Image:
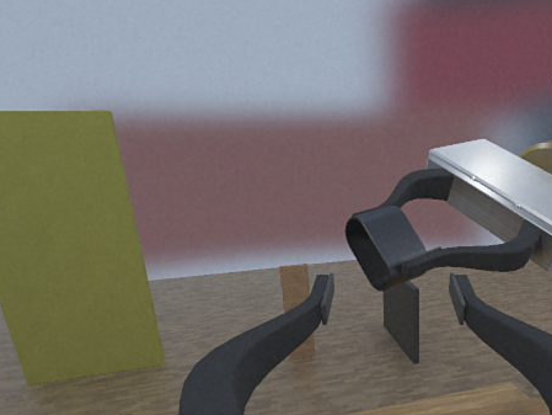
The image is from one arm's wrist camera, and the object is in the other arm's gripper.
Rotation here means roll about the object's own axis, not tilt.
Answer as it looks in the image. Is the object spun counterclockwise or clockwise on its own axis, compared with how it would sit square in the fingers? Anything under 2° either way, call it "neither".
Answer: clockwise
